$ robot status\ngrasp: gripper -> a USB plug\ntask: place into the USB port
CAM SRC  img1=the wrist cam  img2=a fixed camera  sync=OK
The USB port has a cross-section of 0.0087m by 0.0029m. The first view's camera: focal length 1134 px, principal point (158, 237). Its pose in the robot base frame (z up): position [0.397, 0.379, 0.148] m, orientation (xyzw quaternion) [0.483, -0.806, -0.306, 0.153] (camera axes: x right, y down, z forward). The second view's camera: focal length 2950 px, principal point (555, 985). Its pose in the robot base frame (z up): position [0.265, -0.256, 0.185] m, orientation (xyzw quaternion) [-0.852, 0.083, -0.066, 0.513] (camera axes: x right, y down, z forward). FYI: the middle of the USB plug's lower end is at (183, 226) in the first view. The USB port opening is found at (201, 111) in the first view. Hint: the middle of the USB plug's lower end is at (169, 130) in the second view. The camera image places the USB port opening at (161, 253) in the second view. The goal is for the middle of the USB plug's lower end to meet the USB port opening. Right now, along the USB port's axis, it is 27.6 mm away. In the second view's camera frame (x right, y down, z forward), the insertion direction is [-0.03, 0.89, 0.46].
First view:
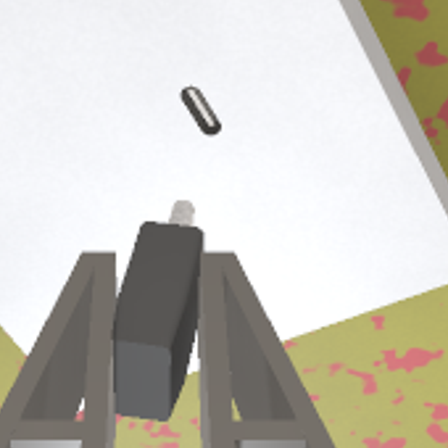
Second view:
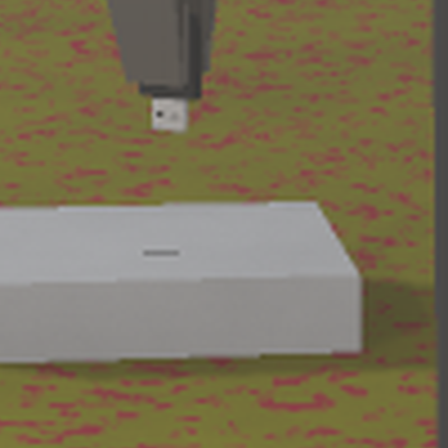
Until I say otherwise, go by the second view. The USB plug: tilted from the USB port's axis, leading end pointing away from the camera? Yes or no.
no

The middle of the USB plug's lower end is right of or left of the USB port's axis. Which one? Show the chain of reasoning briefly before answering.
Leading end at (169, 130), USB port at (161, 253)
Gap along the axis ≈ 27.6 mm
Pushed straight in, it lands at (173, 253)
Its miss has a component of 11.7 px right
Scale that way ≈ 4.41 px/mm
Offset = 11.7 / 4.41 = 2.7 mm
Final answer: right

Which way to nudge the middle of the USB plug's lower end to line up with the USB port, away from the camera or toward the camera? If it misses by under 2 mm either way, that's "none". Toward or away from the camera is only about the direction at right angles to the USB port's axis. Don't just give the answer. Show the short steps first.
The second view: leading end at (169, 130), USB port at (161, 253)
The first view: leading end at (183, 226), USB port at (201, 111)
Let g be the gap along the axis, d the offset away from the second view's camera, and s the offset to the right in the second view
s ≈ 2.7 mm
In the second view it looks 26.9 mm out along the axis: 0.97 g + 0.24 d = 26.9
In the first view it looks -1.5 mm across the axis (right is positive): -0.91 d - 0.42 s = -1.5
Solving: g = 27.6 mm, d = 0.4 mm
Final answer: none

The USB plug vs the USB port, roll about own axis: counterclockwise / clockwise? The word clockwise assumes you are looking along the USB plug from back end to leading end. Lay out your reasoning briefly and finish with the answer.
Across its leading end, its midline runs from (152, 128) to (186, 132)
Matched to the USB port, that would run from (150, 129) to (187, 131)
So it's rolled about 29° clockwise
Final answer: clockwise

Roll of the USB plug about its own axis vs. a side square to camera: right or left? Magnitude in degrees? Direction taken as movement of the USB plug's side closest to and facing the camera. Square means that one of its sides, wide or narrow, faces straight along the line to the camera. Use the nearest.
Can't tell exactly from this view: somewhere between 36° left and 20° right. A closer look or another angle would help.
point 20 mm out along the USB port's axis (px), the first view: (197, 201)
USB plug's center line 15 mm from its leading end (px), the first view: (159, 313)
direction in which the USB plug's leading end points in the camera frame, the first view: [0.19, -0.63, 0.75]
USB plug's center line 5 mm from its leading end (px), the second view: (169, 107)
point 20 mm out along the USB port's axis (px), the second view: (158, 165)
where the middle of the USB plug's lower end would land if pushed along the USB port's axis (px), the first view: (190, 97)
